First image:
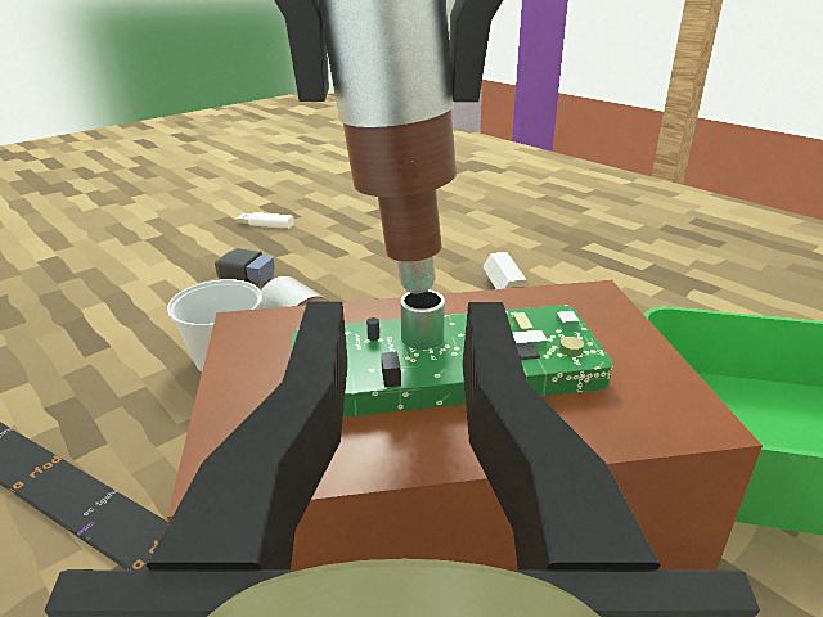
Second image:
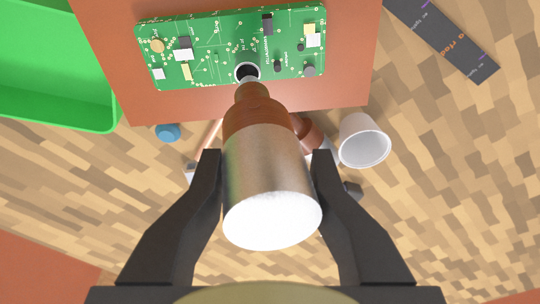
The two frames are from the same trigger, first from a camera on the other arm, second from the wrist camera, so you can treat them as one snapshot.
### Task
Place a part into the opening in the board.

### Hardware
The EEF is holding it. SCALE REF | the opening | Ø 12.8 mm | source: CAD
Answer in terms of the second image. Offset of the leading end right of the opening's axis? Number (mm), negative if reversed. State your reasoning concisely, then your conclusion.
Leading end at [249, 82], opening at [247, 74]
Gap along the axis ≈ 3.4 mm
Pushed straight in, it lands at [249, 79]
Its miss has a component of 2.4 px right
Scale that way ≈ 1.78 px/mm
Offset = 2.4 / 1.78 = 1.3 mm
Answer: 1.3
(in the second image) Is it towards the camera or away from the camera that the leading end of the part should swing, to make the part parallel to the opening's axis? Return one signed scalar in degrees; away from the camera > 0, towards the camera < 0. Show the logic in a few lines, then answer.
If it were straight, the part would be seen about 31° from end-on
It's seen about 31° from end-on
Its back end leans 31 - 31 = 0°
Answer: 0
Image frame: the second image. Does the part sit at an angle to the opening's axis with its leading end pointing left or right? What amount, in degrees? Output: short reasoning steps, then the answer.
Leading end at [249, 82]
50 mm back along its center line: [259, 140]
If it were straight, that would be at [247, 141]
The difference has a component of 11.7 px right
At about 2.26 px/mm, that's 11.7 / 2.26 = 5.2 mm
Its back end leans asin(5.2 / 50) = 6° that way, so its leading end points left
Answer: Left, 6°
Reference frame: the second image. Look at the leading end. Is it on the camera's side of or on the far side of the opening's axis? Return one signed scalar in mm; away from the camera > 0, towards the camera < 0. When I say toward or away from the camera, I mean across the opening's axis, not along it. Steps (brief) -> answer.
The second image: leading end at [249, 82], opening at [247, 74]
The first image: leading end at [418, 286], opening at [422, 299]
Let g be the gap along the axis, d the offset away from the second image's camera, and s the offset to the right in the second image
s ≈ 1.3 mm
In the second image it looks 4.3 mm out along the axis: 0.49 g + 0.87 d - 0.01 s = 4.3
In the first image it looks 4.5 mm out along the axis: 0.87 g + 0.5 d + 0.01 s = 4.5
Solving: g = 3.4 mm, d = 3.0 mm
Answer: 3.0
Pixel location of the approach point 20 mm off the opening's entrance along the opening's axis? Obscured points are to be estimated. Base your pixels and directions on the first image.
[422, 246]
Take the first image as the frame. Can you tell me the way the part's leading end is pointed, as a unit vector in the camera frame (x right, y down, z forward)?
[0.12, 0.85, 0.51]
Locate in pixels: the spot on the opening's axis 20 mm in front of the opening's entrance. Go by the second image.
[246, 94]
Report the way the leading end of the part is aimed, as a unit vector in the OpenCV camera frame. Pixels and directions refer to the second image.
[-0.13, -0.67, 0.73]
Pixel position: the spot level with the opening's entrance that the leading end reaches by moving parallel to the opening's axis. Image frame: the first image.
[418, 295]
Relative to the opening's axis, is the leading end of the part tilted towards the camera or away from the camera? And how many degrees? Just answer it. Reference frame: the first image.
Away, 1°
